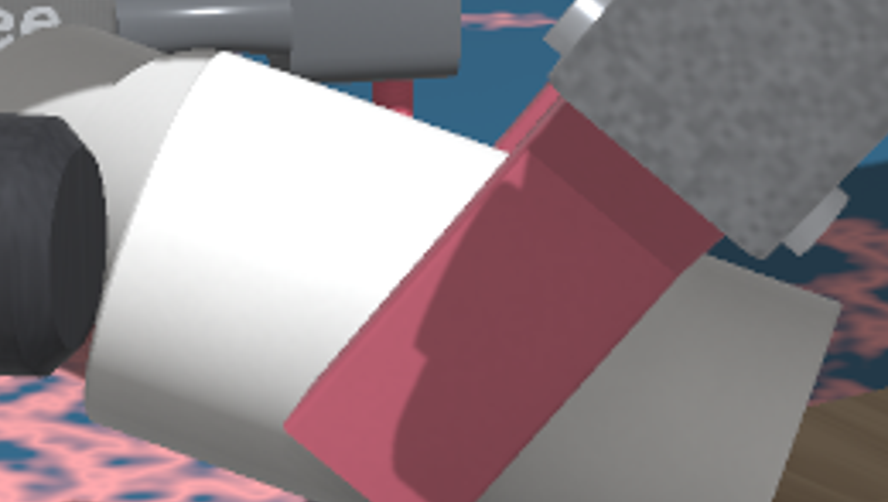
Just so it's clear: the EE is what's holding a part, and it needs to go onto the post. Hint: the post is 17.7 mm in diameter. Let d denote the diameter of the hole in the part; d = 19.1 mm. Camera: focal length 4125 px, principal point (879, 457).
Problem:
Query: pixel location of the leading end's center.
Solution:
(156, 235)
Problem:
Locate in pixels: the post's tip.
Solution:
(78, 248)
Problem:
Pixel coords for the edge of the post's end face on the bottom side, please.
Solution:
(73, 350)
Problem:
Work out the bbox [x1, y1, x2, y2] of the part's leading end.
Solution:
[82, 51, 228, 420]
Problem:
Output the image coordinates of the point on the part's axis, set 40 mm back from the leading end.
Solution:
(712, 436)
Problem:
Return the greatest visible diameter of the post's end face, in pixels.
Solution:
202 px
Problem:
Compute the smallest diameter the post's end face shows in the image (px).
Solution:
57 px
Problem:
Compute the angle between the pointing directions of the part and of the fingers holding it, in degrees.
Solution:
68.6°
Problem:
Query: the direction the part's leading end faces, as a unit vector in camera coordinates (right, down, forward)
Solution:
[-0.94, -0.34, -0.02]
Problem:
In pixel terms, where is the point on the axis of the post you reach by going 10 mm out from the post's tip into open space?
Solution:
(225, 257)
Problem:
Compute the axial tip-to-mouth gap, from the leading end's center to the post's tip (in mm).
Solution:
4.5 mm
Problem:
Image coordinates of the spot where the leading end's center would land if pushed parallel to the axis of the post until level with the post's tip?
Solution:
(92, 232)
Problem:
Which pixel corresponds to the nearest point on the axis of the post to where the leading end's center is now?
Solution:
(143, 252)
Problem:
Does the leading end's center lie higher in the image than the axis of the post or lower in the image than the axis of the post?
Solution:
higher
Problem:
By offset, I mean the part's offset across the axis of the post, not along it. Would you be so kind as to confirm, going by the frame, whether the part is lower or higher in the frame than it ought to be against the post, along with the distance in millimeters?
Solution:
Higher, 1.2 mm
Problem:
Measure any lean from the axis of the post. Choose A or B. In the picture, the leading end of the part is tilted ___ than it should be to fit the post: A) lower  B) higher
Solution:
B
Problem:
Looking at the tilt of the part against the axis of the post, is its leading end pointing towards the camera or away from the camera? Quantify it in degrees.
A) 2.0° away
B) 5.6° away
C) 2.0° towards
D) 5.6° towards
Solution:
D
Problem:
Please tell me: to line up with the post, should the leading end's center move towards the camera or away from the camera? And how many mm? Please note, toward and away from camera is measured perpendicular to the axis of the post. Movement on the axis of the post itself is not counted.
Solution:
towards, 3.0 mm
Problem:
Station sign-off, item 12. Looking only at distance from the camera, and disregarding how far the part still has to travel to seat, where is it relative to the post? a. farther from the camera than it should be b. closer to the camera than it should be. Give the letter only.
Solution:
a
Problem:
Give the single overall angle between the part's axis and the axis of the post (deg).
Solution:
17.3°
